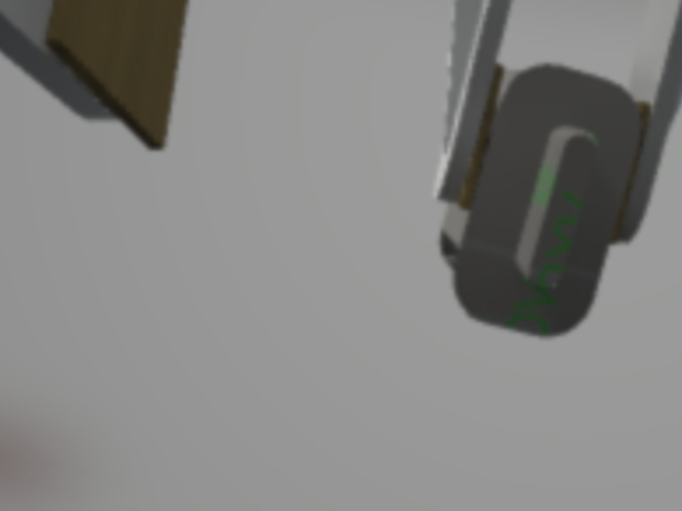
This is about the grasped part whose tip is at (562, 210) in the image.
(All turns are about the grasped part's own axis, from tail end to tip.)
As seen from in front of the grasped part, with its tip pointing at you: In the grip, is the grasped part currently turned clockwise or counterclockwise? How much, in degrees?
2 degrees clockwise
